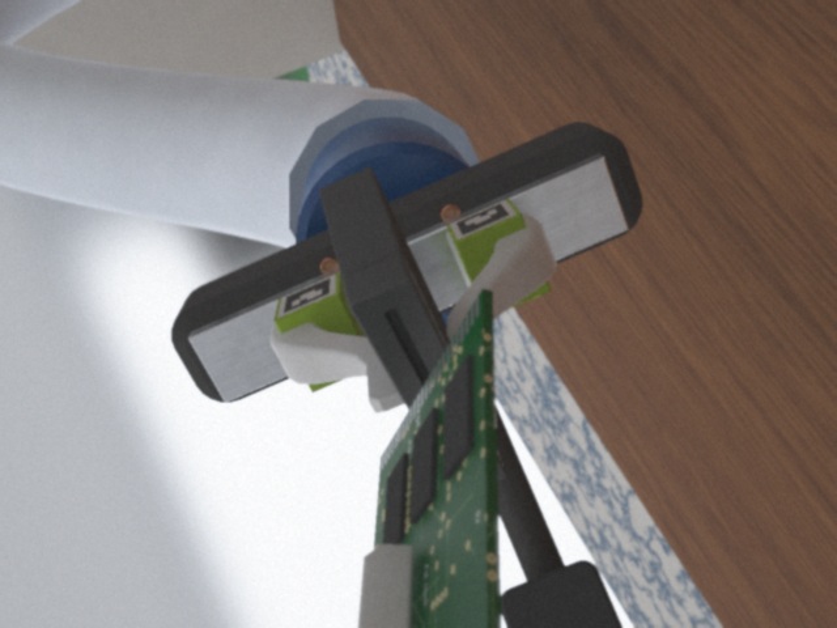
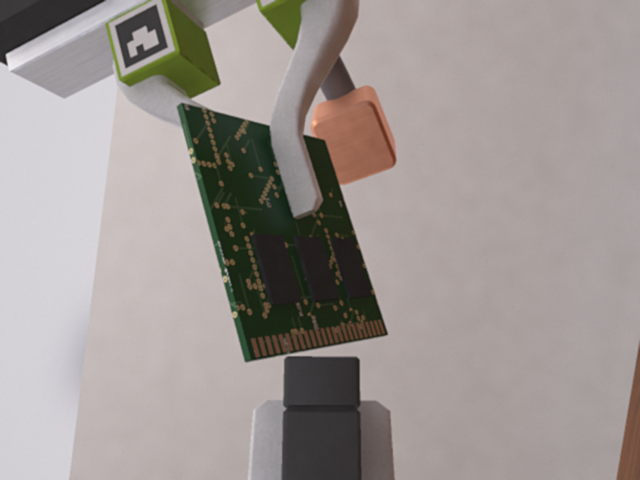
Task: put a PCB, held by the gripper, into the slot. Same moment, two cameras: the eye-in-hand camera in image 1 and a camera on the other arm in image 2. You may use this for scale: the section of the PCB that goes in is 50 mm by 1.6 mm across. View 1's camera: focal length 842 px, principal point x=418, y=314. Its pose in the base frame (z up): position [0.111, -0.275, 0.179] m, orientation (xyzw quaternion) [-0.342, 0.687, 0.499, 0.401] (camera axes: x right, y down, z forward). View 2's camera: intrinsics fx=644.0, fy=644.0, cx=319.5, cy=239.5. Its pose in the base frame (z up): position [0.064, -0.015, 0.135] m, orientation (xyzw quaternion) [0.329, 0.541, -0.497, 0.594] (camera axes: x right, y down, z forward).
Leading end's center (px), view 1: x=429, y=383
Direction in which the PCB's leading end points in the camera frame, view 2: [0.29, 0.93, -0.24]

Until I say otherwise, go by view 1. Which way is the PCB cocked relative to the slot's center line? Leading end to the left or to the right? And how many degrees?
16.6° right

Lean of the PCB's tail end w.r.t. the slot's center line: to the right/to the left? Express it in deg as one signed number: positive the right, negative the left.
-16.6
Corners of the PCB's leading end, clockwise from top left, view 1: x=481, y=289, x=491, y=292, x=389, y=456, x=381, y=454
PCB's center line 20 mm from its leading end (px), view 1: x=425, y=491
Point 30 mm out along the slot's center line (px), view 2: x=322, y=227
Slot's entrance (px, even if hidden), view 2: x=321, y=376
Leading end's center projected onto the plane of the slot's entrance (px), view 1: x=419, y=353
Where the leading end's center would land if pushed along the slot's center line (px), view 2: x=326, y=382

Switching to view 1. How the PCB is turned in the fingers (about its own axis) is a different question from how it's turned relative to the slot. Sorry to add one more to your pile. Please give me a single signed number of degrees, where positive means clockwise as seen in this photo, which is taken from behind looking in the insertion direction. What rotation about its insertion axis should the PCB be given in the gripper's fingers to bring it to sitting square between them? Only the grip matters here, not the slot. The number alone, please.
-18.5

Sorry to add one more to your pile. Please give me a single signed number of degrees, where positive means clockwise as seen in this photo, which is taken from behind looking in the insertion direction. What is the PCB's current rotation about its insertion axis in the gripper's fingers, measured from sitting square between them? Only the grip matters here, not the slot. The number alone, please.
18.5
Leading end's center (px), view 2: x=327, y=346
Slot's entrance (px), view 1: x=438, y=402
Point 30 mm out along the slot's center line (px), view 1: x=484, y=538
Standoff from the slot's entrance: 7.6 mm
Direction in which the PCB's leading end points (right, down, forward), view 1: [0.04, -0.76, 0.65]
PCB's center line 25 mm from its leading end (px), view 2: x=294, y=239

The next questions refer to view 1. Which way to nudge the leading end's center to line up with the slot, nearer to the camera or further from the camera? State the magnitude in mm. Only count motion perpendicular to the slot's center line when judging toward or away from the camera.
13.7 mm further

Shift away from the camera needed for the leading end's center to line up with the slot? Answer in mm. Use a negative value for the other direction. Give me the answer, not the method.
+13.7

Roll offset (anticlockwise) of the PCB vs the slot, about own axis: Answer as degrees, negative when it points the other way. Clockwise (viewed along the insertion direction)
-38.2

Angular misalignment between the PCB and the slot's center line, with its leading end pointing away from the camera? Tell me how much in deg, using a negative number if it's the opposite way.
-5.2

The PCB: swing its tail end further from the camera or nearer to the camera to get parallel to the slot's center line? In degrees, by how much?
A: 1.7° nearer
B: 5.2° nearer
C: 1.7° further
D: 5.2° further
B
